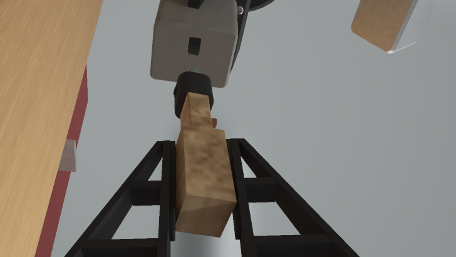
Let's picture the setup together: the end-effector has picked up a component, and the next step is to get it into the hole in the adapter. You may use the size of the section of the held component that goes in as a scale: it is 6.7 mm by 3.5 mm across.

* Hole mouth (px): (194, 46)
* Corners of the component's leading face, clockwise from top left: (188, 66), (199, 68), (193, 85), (183, 83)
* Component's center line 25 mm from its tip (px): (195, 122)
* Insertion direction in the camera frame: [0.09, -0.63, 0.77]
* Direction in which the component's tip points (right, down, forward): [-0.01, -0.57, 0.82]
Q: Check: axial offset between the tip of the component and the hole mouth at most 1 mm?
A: No
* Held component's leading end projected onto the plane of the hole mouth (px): (194, 43)
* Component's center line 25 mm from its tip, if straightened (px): (186, 127)
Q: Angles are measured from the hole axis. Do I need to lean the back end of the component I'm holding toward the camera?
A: No.
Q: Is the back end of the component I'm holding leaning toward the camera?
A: Yes.
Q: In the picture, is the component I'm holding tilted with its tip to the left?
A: Yes
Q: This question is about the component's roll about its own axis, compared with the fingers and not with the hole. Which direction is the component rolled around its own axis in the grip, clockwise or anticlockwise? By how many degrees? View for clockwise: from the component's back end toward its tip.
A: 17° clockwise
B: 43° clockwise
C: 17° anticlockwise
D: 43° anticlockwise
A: A
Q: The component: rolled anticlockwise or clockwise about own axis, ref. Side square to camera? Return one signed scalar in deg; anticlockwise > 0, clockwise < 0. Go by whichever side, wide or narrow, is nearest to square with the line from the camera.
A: -19
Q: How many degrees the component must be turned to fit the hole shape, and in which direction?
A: 7° counterclockwise
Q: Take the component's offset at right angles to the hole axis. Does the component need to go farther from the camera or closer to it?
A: Farther from the camera, by 1.3 mm.
